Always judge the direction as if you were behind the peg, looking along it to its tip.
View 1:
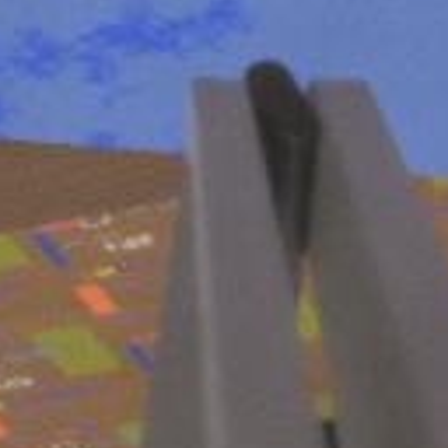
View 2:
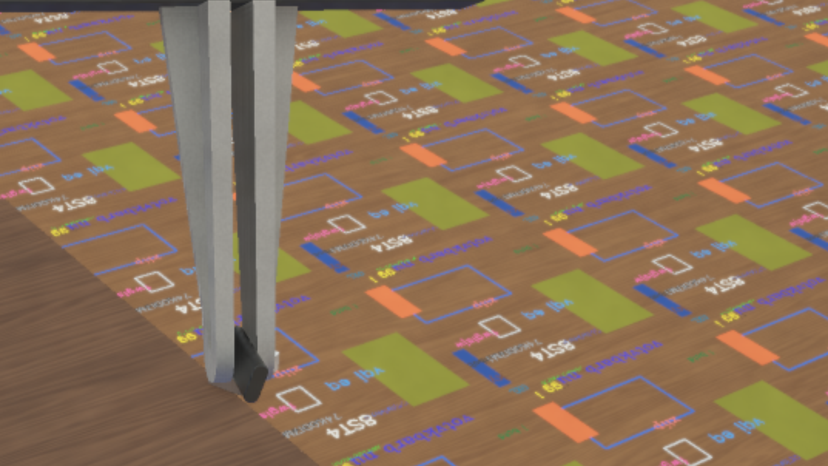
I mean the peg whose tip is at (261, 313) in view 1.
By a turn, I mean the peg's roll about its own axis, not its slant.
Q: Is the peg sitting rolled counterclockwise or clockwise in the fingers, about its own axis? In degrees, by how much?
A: 18 degrees counterclockwise
